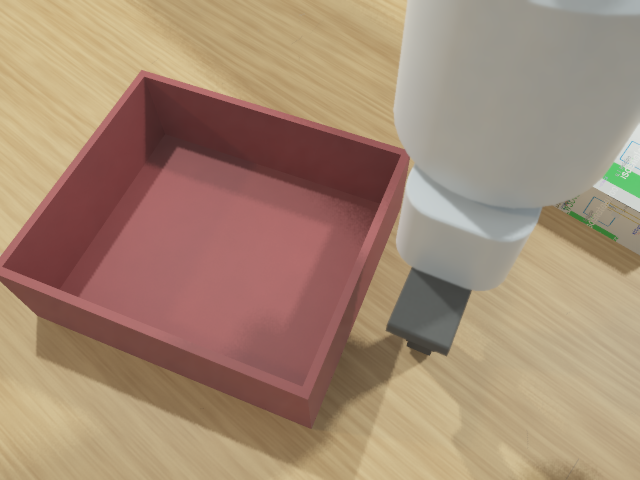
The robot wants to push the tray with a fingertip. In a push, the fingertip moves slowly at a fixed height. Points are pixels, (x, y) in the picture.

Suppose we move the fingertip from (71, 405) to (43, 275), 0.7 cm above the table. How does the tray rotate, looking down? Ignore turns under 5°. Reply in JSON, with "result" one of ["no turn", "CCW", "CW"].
{"result": "CW"}
